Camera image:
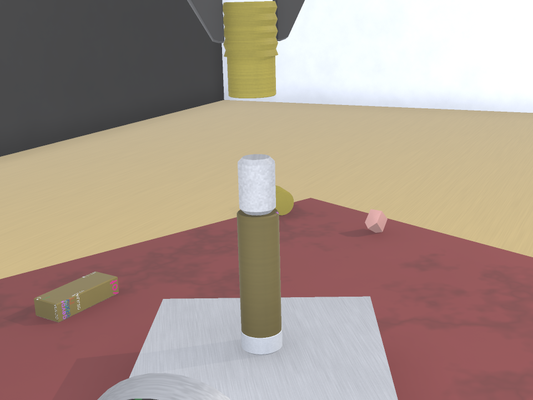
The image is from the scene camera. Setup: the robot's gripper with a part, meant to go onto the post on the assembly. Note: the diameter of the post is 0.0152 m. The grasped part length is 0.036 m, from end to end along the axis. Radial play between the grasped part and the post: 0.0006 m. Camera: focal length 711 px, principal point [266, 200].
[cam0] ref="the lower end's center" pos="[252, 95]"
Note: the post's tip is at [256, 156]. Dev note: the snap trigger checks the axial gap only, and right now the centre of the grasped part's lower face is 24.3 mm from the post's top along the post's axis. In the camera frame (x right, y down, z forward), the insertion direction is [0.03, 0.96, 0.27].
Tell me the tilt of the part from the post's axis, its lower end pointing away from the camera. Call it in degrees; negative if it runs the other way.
0
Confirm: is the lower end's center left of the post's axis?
Yes
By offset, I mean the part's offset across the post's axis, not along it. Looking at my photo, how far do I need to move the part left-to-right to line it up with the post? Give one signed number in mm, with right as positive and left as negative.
+0.7 mm
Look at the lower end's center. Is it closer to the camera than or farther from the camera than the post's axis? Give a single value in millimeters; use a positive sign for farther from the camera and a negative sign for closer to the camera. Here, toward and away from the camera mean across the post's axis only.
4.6
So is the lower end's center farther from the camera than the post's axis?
Yes
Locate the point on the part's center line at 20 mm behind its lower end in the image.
[250, 44]
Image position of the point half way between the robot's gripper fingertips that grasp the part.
[250, 41]
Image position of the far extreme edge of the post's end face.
[255, 154]
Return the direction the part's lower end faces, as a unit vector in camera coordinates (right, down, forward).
[0.03, 0.96, 0.27]
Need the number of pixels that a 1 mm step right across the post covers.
2.5
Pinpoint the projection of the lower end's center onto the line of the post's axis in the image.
[254, 96]
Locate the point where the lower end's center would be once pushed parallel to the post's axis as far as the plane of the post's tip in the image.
[254, 154]
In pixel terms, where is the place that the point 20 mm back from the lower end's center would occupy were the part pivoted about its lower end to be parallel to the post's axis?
[250, 44]
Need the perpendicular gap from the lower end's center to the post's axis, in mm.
4.6
